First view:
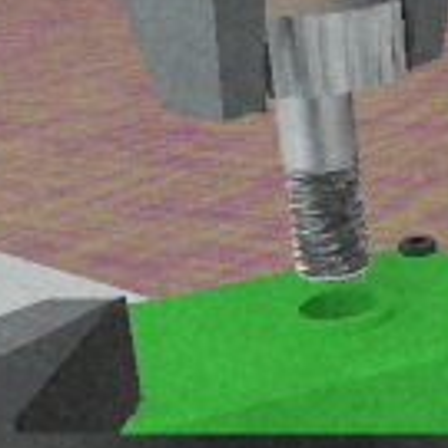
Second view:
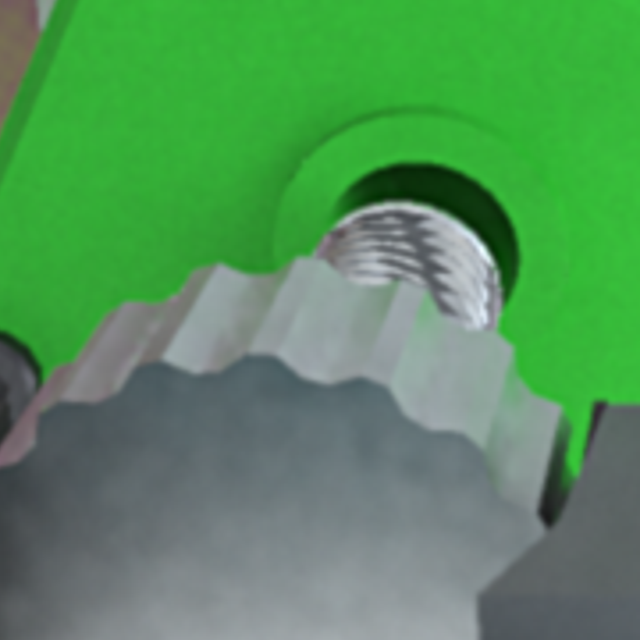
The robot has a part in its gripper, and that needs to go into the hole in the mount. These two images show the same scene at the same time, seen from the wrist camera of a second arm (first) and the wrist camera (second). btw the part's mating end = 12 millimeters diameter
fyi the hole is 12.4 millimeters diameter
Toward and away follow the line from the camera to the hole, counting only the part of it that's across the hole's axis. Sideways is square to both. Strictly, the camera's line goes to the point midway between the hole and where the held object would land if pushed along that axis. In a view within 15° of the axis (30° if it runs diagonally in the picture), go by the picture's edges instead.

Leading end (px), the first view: [334, 270]
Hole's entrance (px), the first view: [338, 304]
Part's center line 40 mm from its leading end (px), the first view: [303, 18]
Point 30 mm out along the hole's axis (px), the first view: [314, 122]
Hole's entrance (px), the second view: [421, 254]
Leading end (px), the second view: [405, 289]
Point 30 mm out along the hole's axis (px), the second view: [337, 467]
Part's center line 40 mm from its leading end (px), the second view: [271, 617]
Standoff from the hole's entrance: 0.58 cm
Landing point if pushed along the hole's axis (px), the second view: [419, 254]
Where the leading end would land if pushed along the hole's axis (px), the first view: [338, 304]
